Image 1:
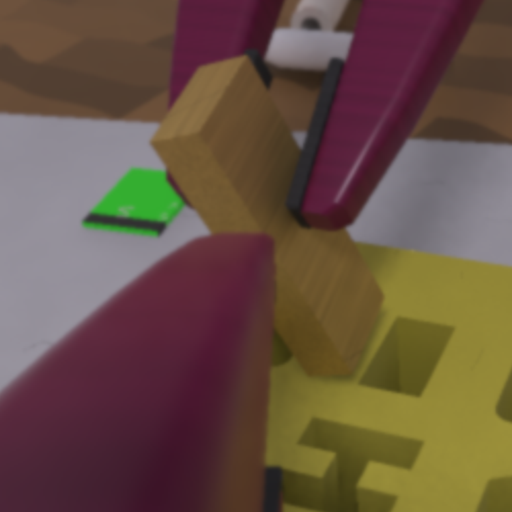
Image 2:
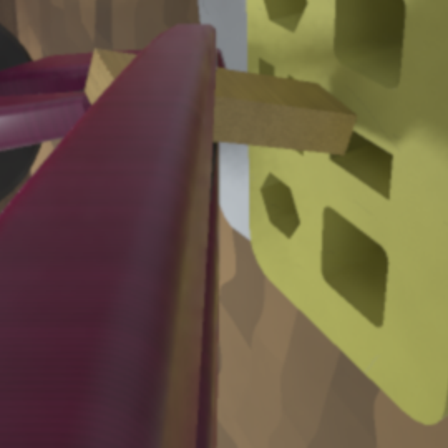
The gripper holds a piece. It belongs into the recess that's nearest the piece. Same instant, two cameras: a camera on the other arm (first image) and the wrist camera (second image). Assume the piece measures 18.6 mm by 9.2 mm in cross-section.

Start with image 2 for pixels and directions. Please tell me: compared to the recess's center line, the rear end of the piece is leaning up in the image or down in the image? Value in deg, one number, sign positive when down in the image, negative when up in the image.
-21.6

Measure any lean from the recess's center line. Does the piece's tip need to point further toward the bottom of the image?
No
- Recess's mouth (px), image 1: (408, 354)
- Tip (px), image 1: (347, 336)
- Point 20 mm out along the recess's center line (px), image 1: (405, 263)
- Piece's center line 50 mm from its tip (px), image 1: (206, 109)
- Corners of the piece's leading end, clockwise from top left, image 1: (342, 301), (385, 297), (353, 374), (308, 377)
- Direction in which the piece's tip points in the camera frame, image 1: [0.42, 0.66, 0.62]
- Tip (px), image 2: (330, 117)
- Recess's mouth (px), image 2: (359, 157)
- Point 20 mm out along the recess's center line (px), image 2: (287, 184)
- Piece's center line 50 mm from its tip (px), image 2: (110, 88)
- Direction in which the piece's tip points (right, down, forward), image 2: [0.88, 0.13, 0.46]
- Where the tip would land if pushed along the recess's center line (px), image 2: (348, 111)
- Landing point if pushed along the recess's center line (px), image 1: (349, 359)
